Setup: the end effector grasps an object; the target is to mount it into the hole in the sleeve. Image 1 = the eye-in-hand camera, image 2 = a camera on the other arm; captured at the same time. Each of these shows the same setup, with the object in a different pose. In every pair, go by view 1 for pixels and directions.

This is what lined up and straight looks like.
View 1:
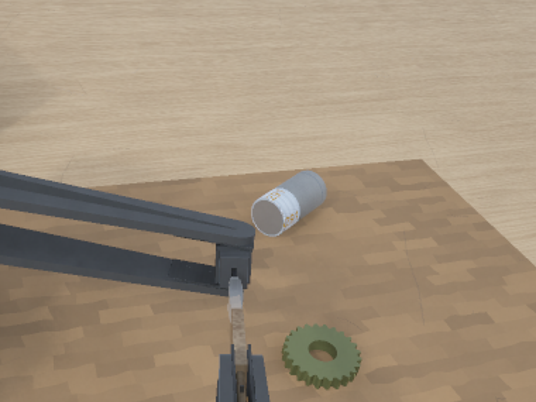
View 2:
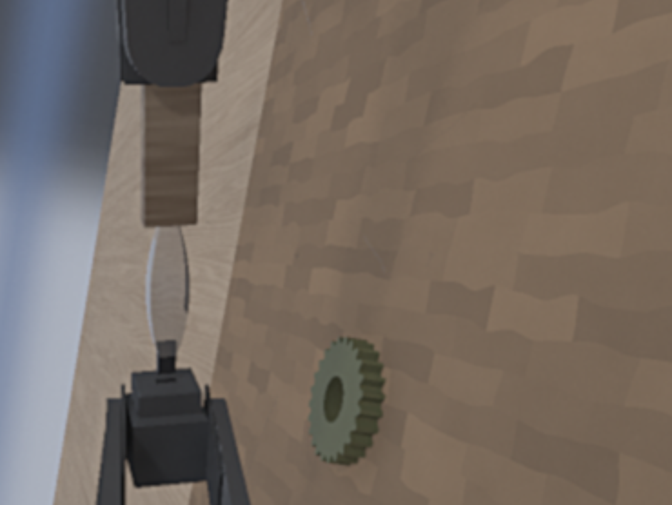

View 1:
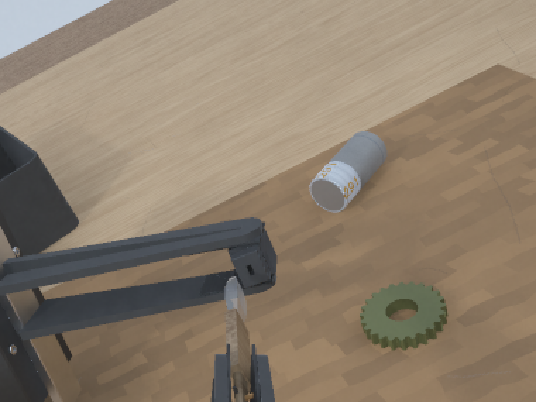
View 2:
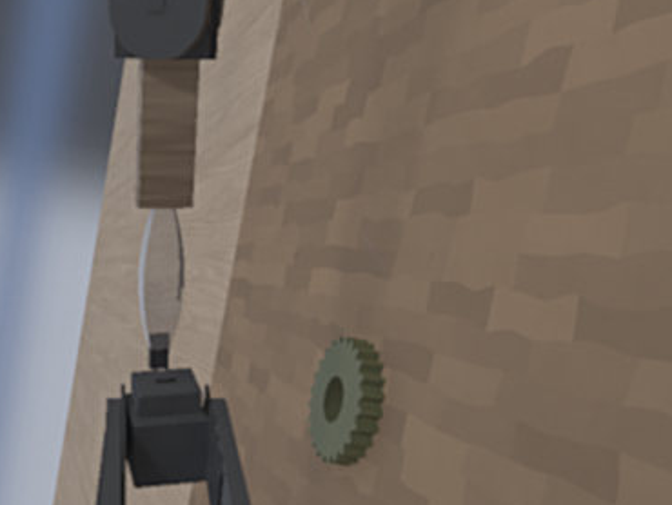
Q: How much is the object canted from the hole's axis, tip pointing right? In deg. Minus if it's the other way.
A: -6.7

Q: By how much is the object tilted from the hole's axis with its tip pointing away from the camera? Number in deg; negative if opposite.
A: 1.3

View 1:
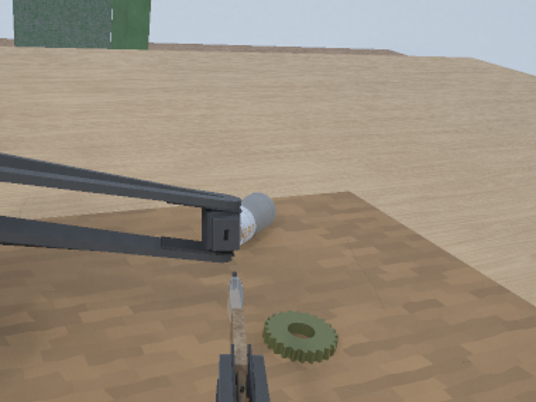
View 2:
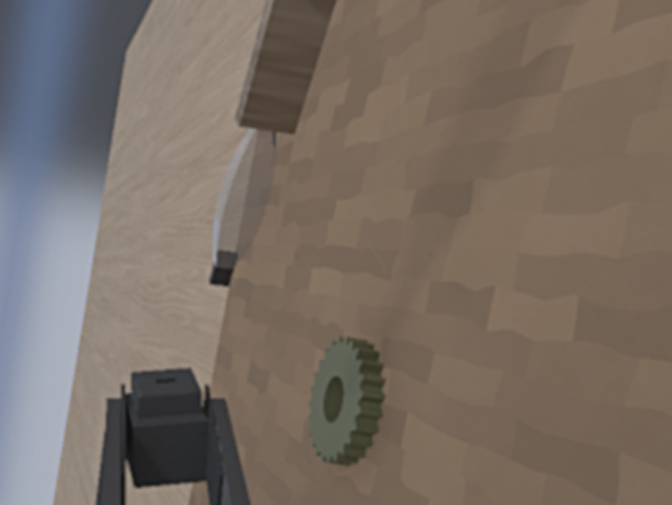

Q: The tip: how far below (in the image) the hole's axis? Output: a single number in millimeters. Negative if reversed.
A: 11.0

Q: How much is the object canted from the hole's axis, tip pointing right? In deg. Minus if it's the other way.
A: 8.9

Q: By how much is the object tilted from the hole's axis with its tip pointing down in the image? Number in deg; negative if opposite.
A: -9.8

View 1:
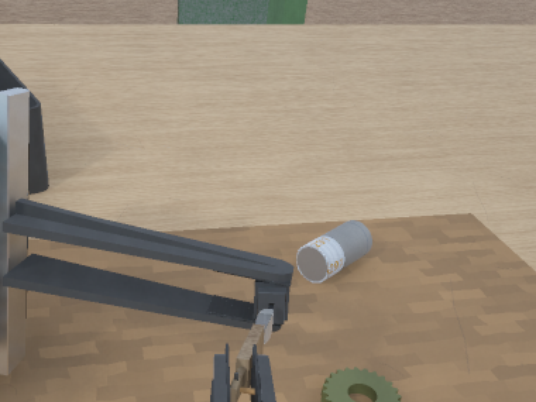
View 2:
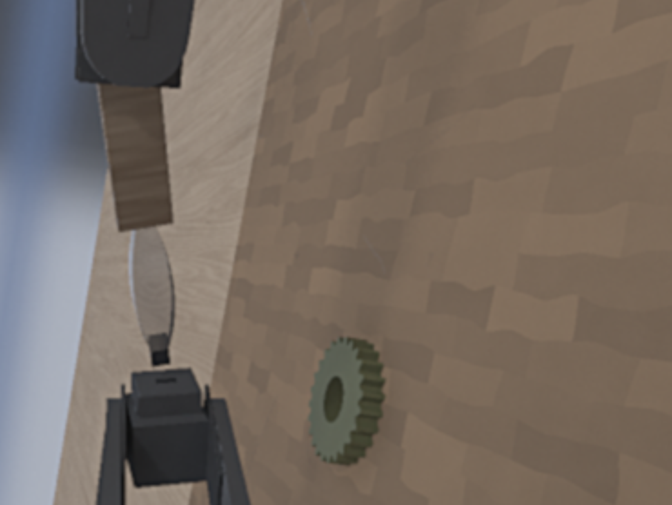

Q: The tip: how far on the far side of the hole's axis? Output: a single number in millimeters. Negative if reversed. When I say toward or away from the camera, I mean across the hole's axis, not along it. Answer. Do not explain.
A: -1.2

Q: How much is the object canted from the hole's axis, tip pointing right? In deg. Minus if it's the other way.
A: 7.1

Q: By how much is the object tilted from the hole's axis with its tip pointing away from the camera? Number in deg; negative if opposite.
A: 7.7

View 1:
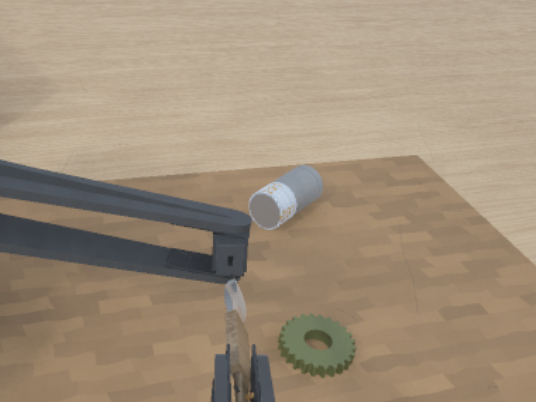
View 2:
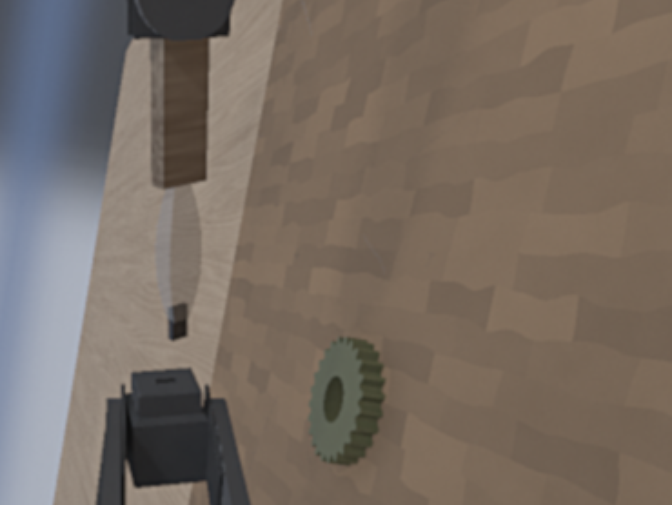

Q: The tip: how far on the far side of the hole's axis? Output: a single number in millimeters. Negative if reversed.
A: 2.8

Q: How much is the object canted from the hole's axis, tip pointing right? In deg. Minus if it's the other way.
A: -0.4

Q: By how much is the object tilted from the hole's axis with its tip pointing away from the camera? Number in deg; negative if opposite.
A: 0.8

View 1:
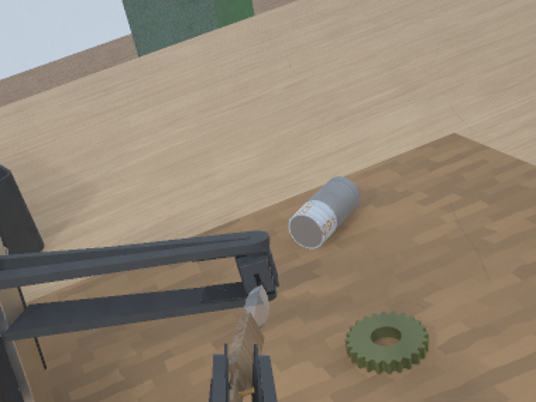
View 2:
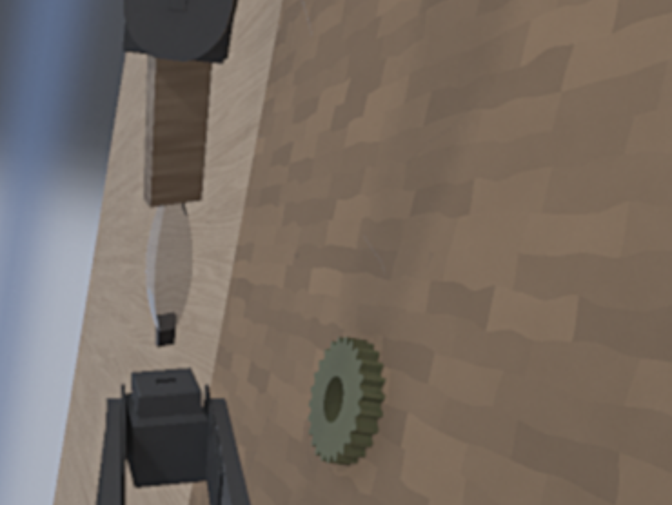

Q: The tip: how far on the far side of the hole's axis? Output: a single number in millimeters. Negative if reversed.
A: -0.4

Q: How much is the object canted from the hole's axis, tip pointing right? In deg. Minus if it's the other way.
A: 8.1

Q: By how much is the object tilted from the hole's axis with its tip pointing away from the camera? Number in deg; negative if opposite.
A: -1.7
